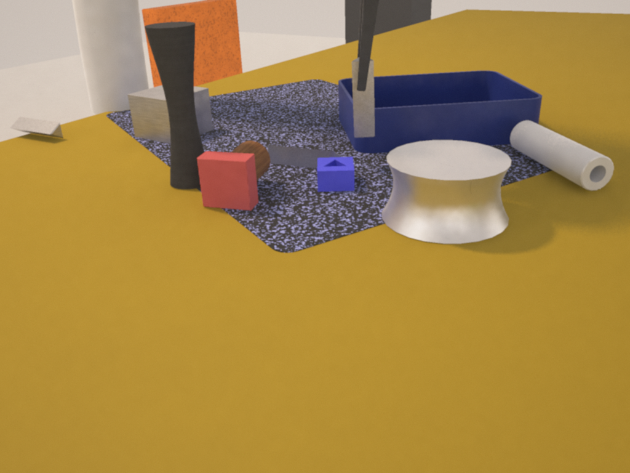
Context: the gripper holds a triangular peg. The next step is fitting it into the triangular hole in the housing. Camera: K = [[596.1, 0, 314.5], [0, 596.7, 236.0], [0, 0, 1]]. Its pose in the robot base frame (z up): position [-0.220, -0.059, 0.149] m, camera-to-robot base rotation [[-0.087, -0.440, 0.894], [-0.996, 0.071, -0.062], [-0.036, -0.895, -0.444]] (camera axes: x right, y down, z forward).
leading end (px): (364, 135)
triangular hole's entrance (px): (335, 163)
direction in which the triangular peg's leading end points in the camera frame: [0.07, 0.86, 0.51]
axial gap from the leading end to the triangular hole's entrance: 9 mm
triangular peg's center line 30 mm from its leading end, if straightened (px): (364, 95)
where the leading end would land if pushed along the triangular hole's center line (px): (364, 147)
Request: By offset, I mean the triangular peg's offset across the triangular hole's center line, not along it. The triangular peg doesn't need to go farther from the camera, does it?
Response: No, it doesn't.
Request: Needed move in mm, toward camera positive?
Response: 34 mm
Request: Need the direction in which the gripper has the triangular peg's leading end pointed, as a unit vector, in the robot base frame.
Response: [0.07, -0.04, -1.00]
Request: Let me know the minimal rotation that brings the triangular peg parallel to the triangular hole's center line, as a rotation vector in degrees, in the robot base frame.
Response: [2, 4, 0]
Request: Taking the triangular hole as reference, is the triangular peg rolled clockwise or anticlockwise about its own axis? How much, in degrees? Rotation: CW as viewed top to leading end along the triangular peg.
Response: 0°
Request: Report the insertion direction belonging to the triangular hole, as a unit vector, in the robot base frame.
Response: [0.00, 0.00, -1.00]
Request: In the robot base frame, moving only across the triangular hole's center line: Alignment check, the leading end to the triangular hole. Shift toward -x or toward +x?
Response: -x
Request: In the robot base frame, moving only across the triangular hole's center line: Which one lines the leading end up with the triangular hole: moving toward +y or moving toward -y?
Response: +y
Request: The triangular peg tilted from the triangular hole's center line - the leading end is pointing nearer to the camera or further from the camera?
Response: further
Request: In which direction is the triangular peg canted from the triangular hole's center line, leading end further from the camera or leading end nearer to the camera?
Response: further
